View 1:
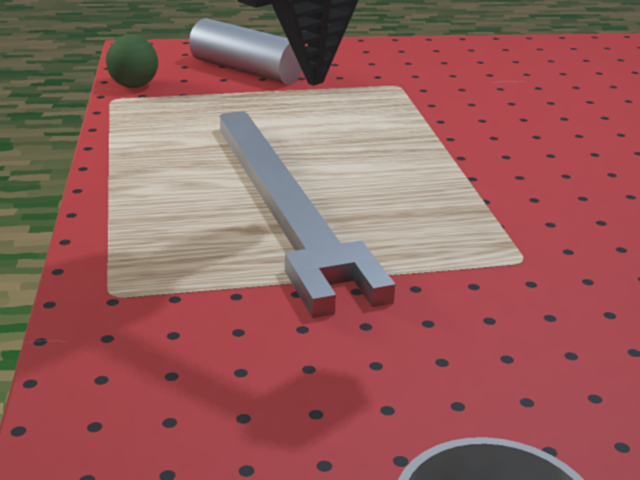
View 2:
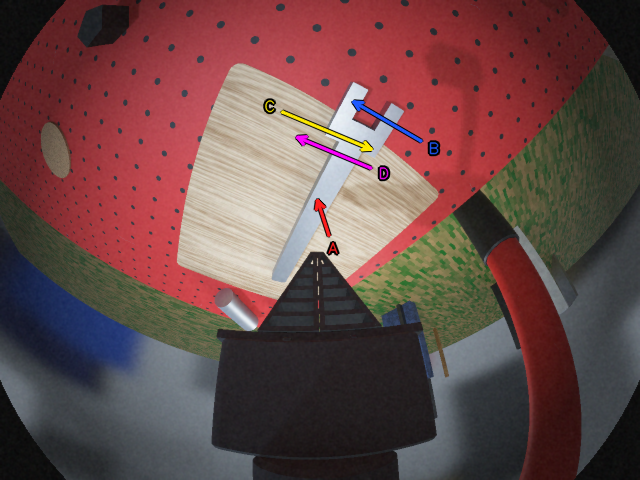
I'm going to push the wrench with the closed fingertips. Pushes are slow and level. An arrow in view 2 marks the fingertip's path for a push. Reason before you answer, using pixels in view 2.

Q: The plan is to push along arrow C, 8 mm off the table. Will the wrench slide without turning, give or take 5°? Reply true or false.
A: Center of mass: (317, 202)
Path: (282, 112) to (370, 149)
Looking along the push, its line passes 81 mm left of the center of mass.
Pushing on the left turns it clockwise.
Answer: false
